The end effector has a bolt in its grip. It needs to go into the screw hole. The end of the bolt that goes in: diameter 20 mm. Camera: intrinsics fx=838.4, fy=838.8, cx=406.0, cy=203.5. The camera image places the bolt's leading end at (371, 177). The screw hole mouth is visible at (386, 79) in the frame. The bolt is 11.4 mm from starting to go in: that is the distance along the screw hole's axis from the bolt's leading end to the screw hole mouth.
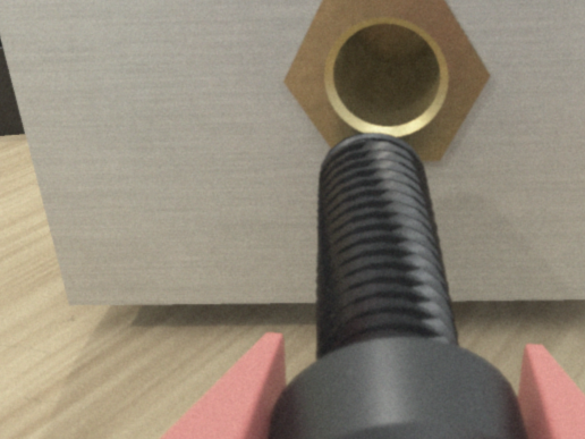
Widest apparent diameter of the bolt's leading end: 99 px
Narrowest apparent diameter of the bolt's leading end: 84 px
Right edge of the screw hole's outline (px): (439, 89)
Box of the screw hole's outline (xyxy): [332, 25, 439, 129]
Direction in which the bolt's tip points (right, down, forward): [-0.08, -0.54, 0.84]
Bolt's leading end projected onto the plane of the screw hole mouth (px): (376, 152)
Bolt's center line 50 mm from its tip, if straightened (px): (341, 335)
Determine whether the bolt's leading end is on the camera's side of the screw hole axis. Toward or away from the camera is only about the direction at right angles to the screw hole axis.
No
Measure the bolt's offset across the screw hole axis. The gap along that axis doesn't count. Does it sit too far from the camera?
Yes.
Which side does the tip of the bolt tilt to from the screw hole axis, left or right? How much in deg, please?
Left, 8°
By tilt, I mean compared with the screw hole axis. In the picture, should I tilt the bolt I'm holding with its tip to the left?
No
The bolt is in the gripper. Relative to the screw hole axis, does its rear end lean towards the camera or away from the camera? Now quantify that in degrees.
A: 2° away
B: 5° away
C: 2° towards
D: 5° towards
B
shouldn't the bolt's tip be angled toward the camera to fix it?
no
